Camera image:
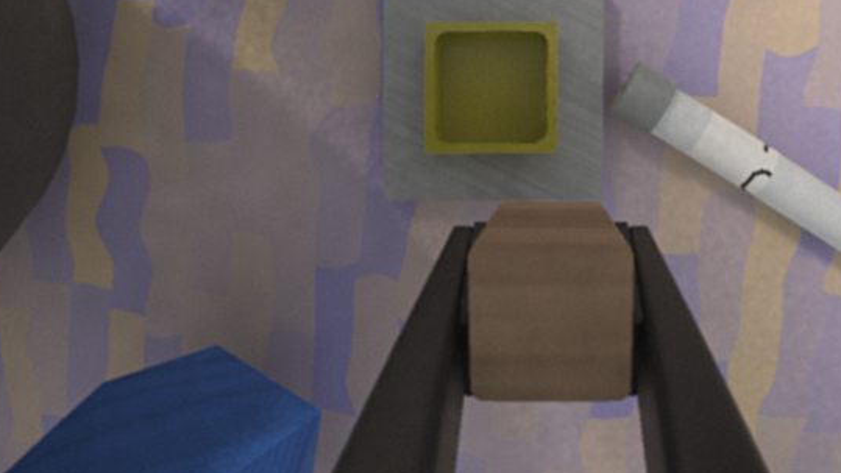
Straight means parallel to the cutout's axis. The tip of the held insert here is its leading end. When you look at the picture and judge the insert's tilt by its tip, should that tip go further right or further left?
The tip should go further left.
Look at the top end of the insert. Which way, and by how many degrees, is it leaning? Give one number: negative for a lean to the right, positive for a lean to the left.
+2.5°
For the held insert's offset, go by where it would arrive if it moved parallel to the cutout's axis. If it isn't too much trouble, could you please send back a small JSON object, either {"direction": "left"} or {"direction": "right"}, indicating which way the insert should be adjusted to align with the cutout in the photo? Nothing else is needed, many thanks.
{"direction": "left"}
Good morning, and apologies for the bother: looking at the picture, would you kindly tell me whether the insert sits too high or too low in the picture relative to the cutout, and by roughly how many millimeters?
Too low, by 26.2 mm
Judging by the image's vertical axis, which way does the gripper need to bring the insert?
Up
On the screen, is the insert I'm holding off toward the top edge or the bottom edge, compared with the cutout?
bottom
